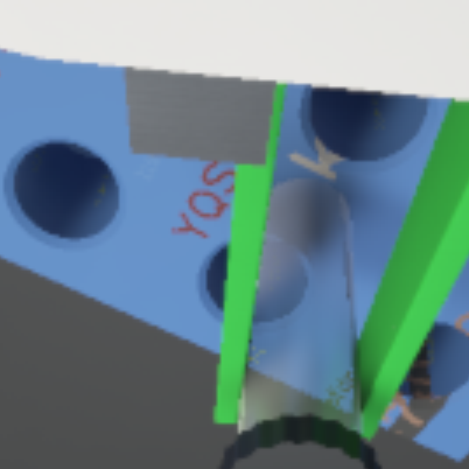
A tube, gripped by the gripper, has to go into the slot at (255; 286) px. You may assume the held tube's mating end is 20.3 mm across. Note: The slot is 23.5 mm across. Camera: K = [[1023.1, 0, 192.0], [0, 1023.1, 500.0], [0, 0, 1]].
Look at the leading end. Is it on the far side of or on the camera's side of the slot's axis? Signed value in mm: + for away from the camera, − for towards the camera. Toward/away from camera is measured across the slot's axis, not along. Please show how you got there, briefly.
Leading end at x=303, y=220, slot at x=255, y=286
Gap along the axis ≈ 1.9 mm
Pushed straight in, it lands at x=303, y=215
Its miss has a component of 72.6 px towards the camera
Scale that way ≈ 3.89 px/mm
Offset = 72.6 / 3.89 = 18.7 mm
Answer: -18.7
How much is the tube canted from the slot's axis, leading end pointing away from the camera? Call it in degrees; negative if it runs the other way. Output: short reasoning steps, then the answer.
If it were straight, the tube would be seen about 31° from end-on
It's seen about 28° from end-on
Its tail end leans 31 - 28 = 3° towards the camera, so its leading end points away from the camera
Answer: 3
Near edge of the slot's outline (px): x=258, y=241
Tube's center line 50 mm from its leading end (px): x=300, y=355
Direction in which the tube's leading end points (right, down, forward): [0.09, -0.68, 0.72]
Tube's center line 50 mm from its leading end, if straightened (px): x=297, y=367
